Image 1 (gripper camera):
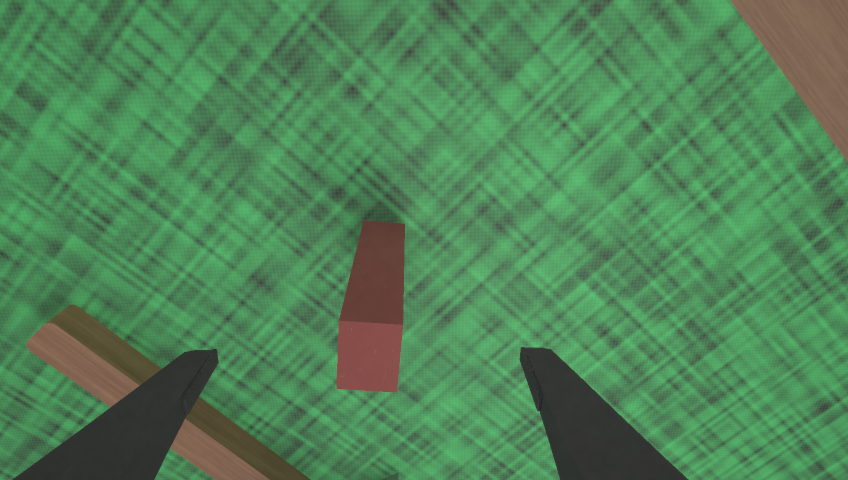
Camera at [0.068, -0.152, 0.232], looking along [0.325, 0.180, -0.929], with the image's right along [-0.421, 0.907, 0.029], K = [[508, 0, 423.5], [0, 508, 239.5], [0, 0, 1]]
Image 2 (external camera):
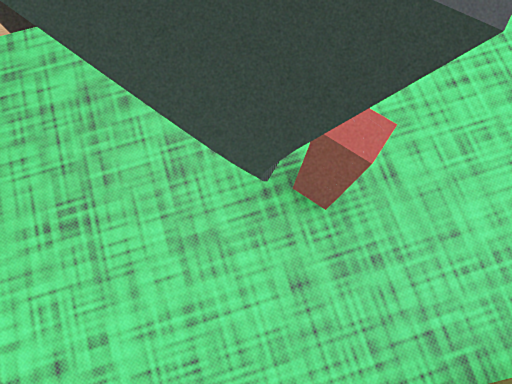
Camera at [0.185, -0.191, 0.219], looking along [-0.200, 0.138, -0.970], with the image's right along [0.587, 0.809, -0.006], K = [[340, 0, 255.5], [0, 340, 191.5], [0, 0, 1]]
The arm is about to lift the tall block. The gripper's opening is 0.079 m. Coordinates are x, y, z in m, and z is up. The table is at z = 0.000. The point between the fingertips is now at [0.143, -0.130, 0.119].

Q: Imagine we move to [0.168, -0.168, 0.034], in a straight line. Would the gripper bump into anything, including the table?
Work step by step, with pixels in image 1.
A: Path of the gripper's tip: [370, 354] to [277, 253]
Height above the table: 0.119 m to 0.034 m
After 0.067 m, a finger hits the tall block at [403, 304].
Answer: Yes
